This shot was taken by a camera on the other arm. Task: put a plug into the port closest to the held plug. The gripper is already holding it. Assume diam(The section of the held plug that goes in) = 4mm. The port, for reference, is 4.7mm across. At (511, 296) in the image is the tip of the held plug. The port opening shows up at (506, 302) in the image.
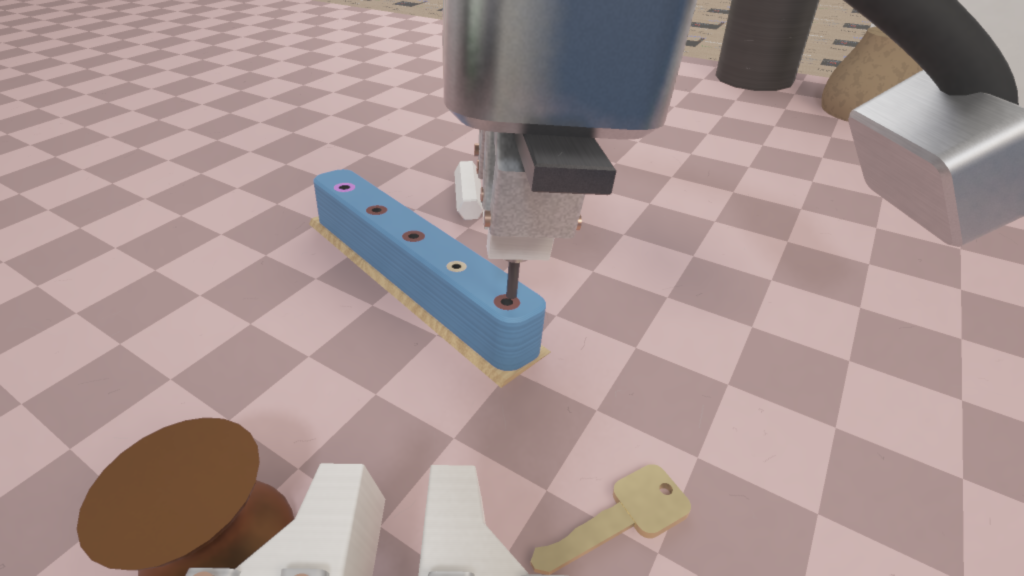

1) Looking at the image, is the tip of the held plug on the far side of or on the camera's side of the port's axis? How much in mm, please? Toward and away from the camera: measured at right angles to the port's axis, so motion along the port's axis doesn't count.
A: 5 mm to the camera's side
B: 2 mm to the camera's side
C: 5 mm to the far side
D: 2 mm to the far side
B
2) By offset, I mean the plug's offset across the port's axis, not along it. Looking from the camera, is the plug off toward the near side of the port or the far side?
Near side
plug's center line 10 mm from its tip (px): (513, 273)
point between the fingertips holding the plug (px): (514, 238)
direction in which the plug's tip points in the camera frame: [-0.07, 0.82, 0.57]
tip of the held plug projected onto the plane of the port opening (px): (510, 305)
